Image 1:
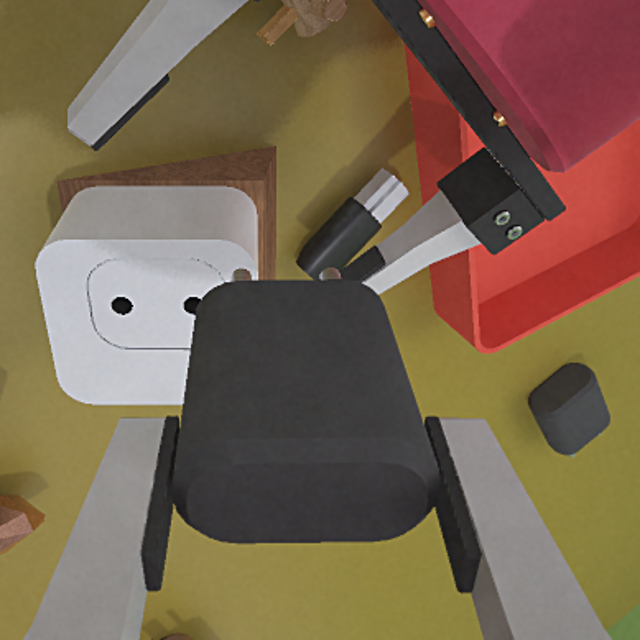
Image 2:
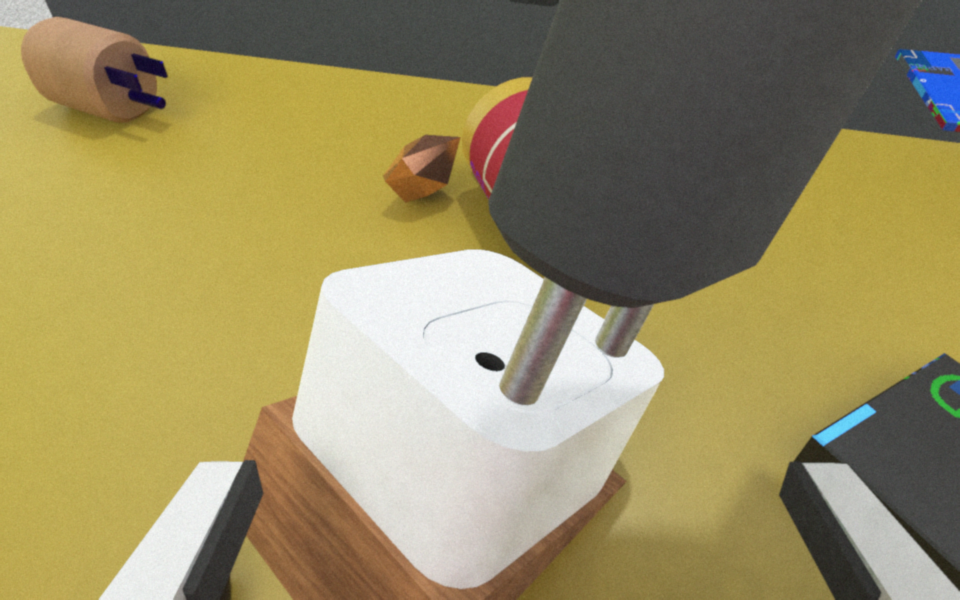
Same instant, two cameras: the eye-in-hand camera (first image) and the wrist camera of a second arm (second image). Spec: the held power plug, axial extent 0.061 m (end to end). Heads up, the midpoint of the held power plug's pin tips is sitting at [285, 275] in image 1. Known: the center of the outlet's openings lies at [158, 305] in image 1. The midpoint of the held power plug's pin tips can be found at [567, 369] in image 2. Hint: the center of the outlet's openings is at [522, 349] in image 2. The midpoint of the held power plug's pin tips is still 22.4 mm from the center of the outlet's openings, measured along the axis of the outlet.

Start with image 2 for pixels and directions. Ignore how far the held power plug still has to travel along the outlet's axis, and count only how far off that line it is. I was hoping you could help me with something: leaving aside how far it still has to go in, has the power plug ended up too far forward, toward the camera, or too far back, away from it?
forward

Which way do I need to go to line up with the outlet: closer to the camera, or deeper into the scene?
Deeper into the scene.

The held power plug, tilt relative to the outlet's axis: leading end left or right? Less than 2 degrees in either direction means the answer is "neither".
neither

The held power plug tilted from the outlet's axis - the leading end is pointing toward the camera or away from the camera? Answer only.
away

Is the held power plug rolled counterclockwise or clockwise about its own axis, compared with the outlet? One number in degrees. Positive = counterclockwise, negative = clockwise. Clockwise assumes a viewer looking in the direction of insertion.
0
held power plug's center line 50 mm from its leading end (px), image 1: [301, 444]
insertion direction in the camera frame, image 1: [0.01, -0.49, 0.87]
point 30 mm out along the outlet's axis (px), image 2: [582, 204]
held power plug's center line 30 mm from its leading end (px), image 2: [693, 117]
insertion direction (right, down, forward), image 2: [-0.30, 0.84, 0.45]
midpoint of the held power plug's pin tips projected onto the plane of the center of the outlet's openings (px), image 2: [504, 505]
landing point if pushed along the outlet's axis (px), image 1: [283, 227]
